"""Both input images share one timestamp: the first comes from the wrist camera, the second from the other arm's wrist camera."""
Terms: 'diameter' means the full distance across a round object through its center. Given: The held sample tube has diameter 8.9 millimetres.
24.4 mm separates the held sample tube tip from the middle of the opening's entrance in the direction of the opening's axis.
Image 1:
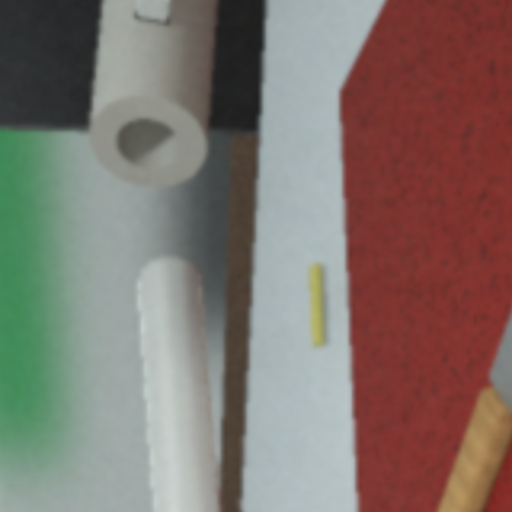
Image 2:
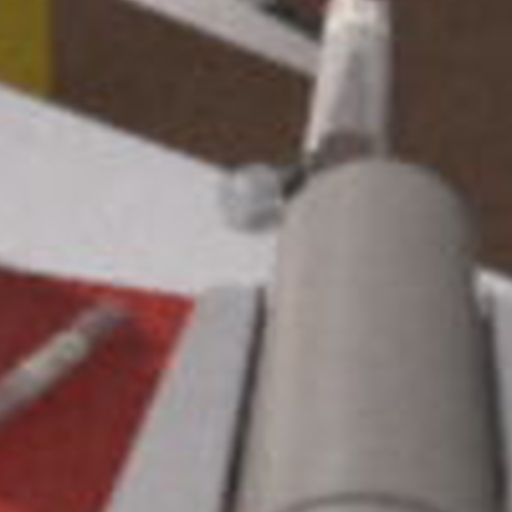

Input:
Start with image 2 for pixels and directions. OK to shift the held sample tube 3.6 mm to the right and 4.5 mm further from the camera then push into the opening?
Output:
Not yet. That move goes the wrong way. Tilt the held sample tube's rear end 8° nearer to the camera, pivoting on its tip. Move the held sample tube 3.6 mm to the right and 4.5 mm nearer to the camera. Then slide it straight in.
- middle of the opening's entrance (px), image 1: (148, 144)
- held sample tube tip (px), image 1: (168, 275)
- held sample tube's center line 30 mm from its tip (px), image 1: (184, 471)
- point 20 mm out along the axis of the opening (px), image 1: (137, 260)
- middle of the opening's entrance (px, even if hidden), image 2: (377, 247)
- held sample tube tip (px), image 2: (345, 166)
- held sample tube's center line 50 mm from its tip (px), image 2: (356, 48)
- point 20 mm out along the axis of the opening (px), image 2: (380, 148)
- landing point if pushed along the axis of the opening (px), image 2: (335, 287)
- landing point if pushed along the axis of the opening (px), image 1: (180, 130)

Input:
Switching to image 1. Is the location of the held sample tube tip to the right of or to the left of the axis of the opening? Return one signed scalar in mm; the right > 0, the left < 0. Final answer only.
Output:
+4.6

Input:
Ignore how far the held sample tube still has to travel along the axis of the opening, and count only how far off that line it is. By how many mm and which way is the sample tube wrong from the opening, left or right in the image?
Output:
4.6 mm right
